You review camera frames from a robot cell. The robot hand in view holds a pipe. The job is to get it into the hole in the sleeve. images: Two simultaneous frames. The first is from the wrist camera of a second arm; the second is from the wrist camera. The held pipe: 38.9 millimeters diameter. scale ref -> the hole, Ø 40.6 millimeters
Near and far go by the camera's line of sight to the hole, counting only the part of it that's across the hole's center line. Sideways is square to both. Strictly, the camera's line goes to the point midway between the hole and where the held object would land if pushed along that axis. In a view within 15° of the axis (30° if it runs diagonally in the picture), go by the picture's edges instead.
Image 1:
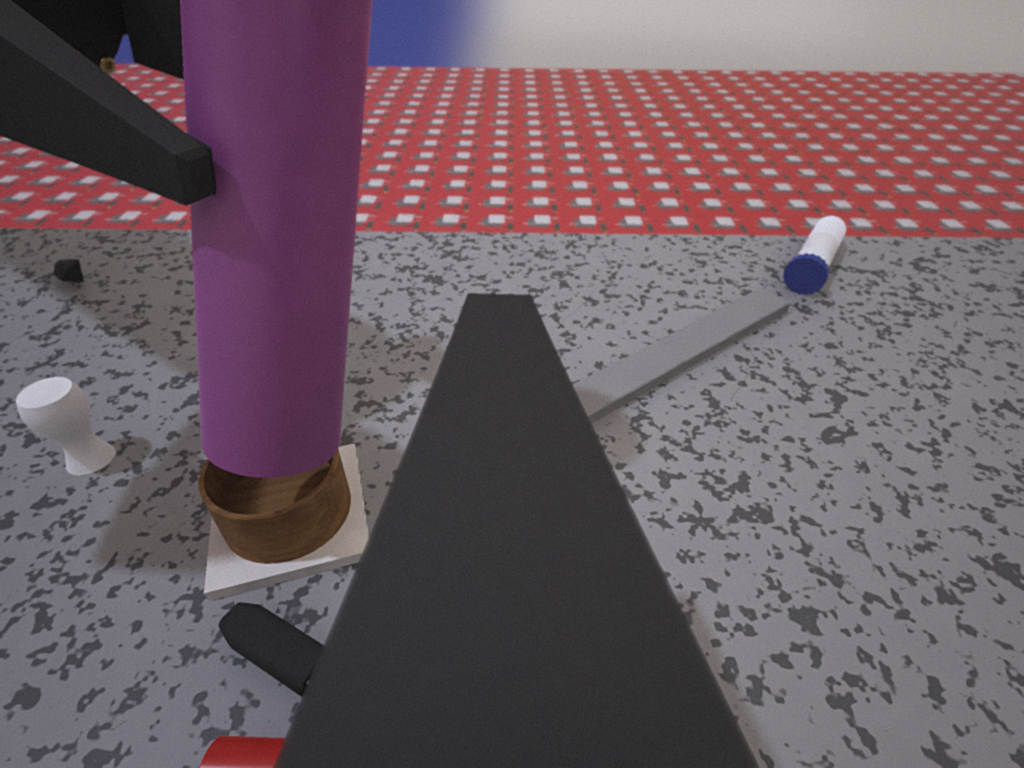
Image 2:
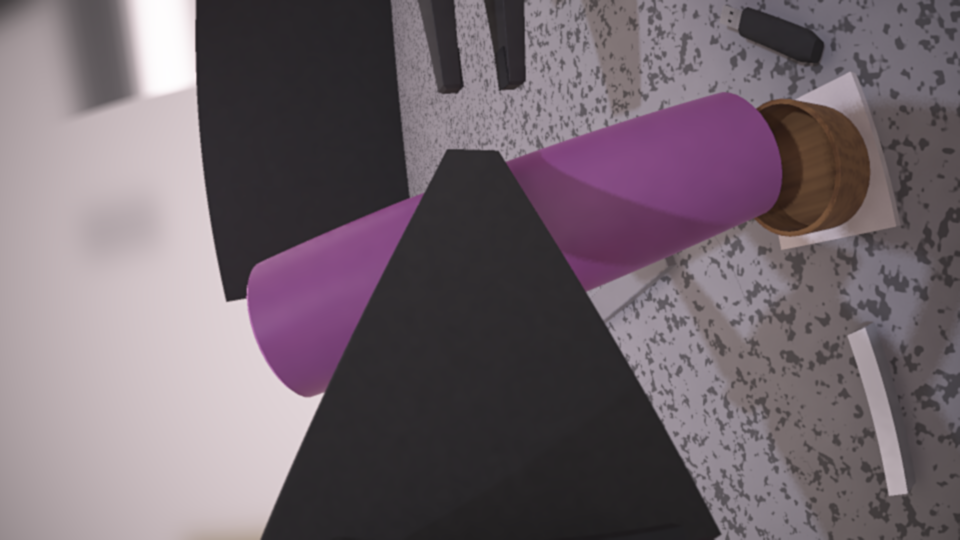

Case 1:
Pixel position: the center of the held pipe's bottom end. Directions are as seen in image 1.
(273, 439)
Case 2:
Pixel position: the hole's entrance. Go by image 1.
(270, 463)
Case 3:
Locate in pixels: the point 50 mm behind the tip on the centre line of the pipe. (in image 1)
(276, 282)
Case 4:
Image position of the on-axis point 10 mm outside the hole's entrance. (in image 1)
(261, 442)
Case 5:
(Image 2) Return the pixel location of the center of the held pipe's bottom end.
(736, 154)
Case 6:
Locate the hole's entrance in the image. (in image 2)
(782, 167)
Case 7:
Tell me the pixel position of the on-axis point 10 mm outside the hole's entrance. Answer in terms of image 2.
(765, 168)
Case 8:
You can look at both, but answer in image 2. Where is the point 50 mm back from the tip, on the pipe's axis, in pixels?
(596, 207)
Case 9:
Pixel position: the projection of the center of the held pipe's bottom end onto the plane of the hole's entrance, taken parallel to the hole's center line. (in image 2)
(766, 154)
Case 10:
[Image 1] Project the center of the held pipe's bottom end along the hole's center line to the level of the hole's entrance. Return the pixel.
(286, 473)
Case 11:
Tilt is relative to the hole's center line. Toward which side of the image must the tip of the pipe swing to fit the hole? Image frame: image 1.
Right
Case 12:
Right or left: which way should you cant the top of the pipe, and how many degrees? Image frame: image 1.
Left, 17 degrees
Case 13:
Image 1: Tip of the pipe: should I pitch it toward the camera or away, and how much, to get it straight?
Away, 7°
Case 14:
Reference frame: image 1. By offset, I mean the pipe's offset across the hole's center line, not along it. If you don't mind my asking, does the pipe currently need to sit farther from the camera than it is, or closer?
farther
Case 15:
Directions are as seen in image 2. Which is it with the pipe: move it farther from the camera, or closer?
Move it closer to the camera, 6.6 mm.
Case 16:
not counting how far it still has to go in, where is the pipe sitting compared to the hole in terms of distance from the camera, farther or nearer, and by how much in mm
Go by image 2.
farther, 6.6 mm
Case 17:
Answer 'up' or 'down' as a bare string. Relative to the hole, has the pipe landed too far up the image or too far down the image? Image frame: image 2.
up
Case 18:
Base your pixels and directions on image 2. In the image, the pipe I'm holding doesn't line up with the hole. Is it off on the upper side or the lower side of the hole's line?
upper
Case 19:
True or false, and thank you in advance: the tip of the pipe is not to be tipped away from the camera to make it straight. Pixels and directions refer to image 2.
False
